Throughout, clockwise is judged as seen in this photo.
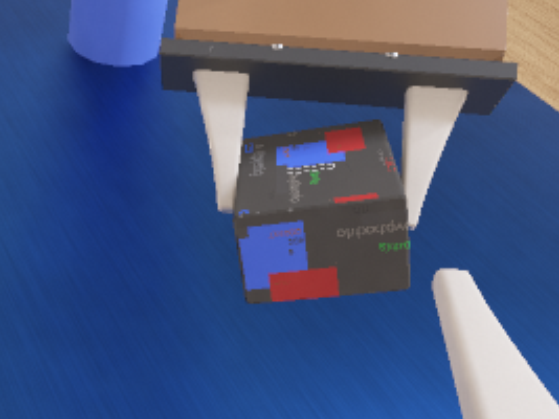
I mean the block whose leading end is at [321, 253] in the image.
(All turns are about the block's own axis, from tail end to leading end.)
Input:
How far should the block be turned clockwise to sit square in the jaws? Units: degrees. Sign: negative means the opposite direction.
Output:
+14.1
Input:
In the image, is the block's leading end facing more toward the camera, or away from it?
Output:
toward
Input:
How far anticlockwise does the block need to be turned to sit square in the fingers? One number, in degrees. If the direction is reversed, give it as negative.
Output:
-14.1
